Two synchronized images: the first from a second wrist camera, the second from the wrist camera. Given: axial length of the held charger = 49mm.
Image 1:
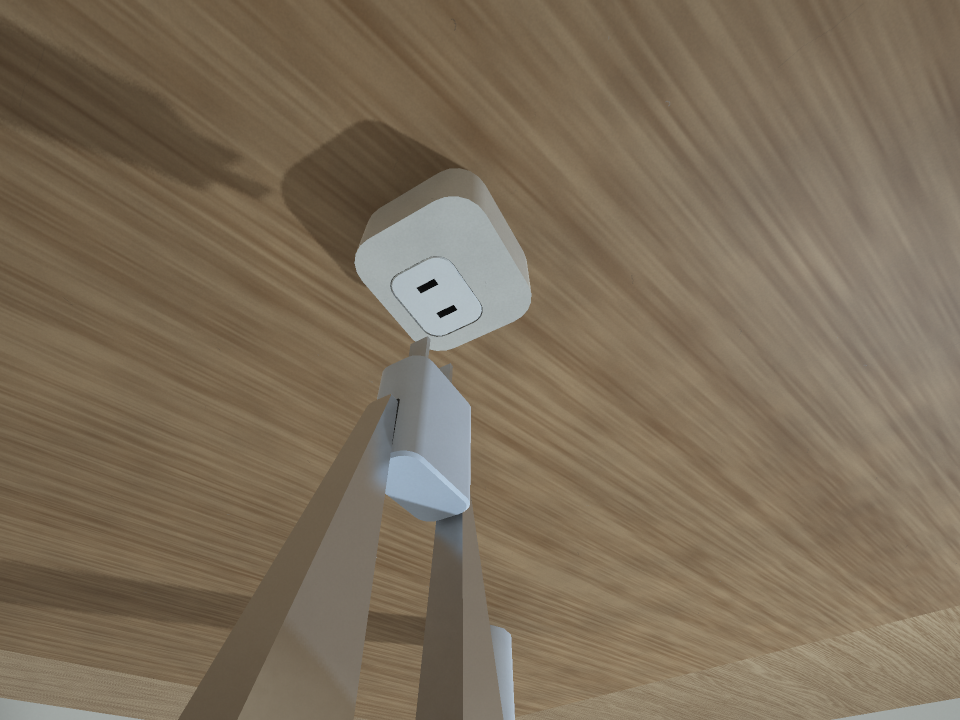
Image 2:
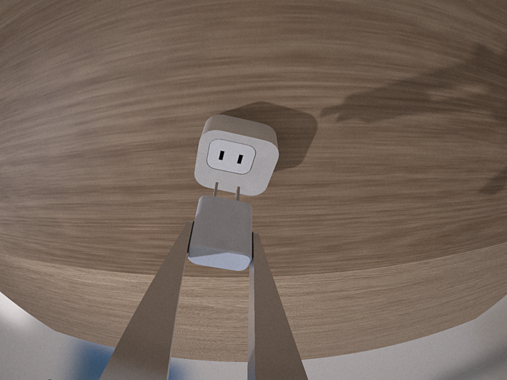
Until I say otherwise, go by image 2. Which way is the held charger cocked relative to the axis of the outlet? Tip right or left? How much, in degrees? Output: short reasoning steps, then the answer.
Tip at (227,187)
30 mm back along its center line: (222,228)
If it were straight, that would be at (222,227)
The difference has a component of 0.1 px left
At about 2.0 px/mm, that's 0.1 / 2.0 = 0.0 mm
Its back end leans asin(0.0 / 30) = 0° that way
=> 0 degrees
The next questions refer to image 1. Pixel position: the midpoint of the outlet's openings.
(437,299)
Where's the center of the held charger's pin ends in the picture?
(432,354)
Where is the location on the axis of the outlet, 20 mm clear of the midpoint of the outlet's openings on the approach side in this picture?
(433,334)
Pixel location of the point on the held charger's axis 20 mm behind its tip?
(427,401)
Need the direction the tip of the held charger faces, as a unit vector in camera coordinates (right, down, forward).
[-0.01, -0.67, 0.75]
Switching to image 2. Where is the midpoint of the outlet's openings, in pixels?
(230,157)
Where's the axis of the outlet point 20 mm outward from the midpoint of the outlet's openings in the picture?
(228,176)
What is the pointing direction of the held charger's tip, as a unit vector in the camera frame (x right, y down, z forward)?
[0.00, -0.67, 0.74]
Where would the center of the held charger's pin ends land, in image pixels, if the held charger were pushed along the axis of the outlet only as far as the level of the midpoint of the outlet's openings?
(230,157)
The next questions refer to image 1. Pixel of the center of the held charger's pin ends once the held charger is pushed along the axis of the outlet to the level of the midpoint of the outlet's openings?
(438,298)
